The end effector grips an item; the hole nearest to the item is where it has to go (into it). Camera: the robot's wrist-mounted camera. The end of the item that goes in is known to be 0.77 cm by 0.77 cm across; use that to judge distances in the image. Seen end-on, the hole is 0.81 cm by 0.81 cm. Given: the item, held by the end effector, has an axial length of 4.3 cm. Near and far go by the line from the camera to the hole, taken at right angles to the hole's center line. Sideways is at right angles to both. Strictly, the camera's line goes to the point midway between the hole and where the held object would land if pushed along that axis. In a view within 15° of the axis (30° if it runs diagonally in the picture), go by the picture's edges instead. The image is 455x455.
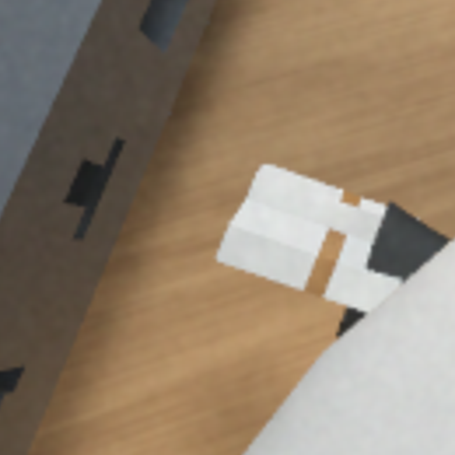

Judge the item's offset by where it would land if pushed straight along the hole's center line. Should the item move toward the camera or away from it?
toward
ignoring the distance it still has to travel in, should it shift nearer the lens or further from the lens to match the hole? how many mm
nearer the lens, 1.9 mm
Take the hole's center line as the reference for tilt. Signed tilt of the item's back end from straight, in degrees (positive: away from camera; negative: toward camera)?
+5°
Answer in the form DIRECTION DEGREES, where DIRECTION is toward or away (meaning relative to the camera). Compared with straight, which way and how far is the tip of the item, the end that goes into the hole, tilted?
toward 5
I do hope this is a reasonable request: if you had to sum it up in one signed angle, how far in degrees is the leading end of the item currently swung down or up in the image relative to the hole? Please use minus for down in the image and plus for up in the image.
+4°
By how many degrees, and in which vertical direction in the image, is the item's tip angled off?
4° up
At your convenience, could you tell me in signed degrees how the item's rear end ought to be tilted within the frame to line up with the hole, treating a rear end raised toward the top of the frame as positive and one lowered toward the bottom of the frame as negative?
+4°
